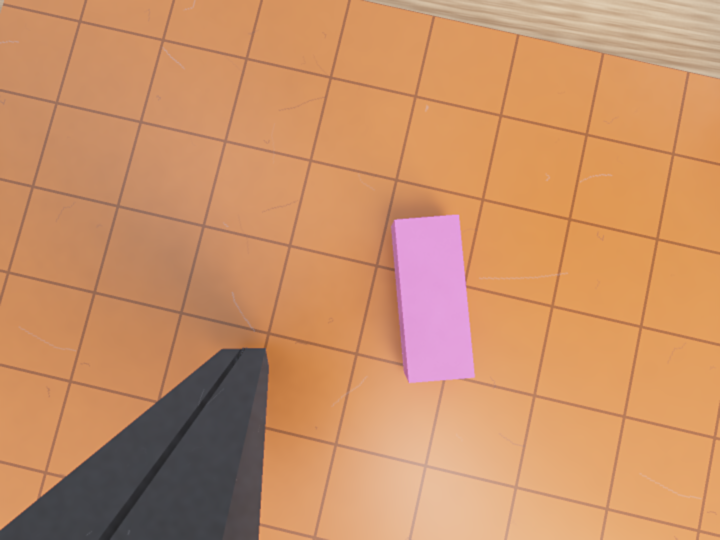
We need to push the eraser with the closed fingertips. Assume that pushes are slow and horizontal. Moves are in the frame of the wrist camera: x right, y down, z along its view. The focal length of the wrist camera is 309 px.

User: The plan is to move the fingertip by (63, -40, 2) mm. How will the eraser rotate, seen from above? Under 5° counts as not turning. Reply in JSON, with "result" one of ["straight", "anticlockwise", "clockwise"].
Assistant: {"result": "clockwise"}

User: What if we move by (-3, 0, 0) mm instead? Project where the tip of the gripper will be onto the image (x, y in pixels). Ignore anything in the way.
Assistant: (238, 355)
